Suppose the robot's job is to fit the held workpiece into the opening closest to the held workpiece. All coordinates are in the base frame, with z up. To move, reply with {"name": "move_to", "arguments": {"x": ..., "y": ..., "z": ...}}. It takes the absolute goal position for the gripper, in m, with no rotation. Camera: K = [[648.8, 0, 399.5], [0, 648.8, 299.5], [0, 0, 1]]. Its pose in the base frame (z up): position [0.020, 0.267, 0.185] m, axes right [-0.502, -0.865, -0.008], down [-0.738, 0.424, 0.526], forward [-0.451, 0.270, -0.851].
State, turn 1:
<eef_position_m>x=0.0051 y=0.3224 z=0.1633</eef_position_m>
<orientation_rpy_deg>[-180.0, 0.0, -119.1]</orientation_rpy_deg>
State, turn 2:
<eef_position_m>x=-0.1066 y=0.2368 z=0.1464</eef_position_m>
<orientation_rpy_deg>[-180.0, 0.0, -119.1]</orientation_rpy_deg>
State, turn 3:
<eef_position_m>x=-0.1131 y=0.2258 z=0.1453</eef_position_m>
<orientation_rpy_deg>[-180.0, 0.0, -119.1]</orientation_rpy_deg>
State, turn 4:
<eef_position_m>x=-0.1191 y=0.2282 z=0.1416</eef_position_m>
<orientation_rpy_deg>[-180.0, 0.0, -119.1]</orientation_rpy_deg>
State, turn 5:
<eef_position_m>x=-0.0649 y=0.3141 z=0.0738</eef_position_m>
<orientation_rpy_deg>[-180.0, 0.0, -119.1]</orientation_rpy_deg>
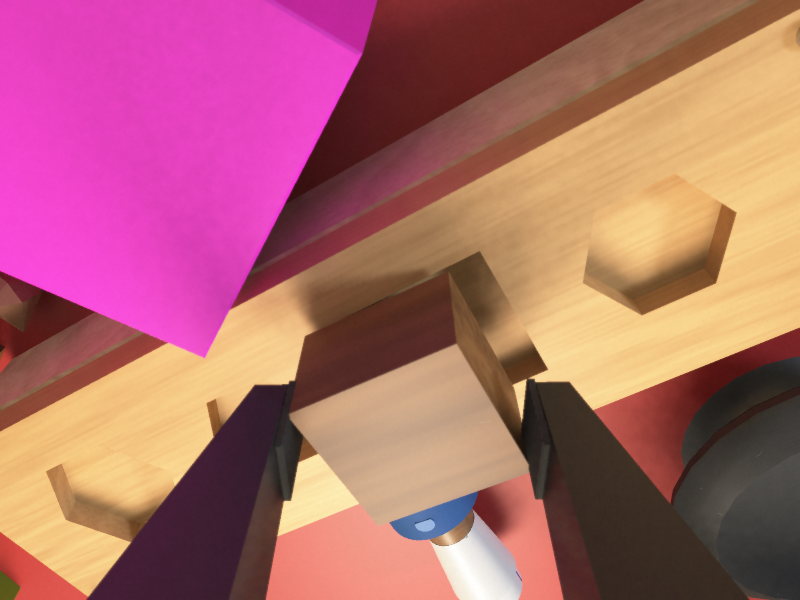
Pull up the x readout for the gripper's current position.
-0.0649 m
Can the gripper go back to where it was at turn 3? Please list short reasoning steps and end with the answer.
Now at x=-0.0649 y=0.3141 z=0.0738
Move by x=-0.0482 y=-0.0883 z=0.0715
x: -0.0649 - 0.0482 = -0.1131
y: 0.3141 - 0.0883 = 0.2258
z: 0.0738 + 0.0715 = 0.1453
Answer: {"name": "move_to", "arguments": {"x": -0.1131, "y": 0.2258, "z": 0.1453}}
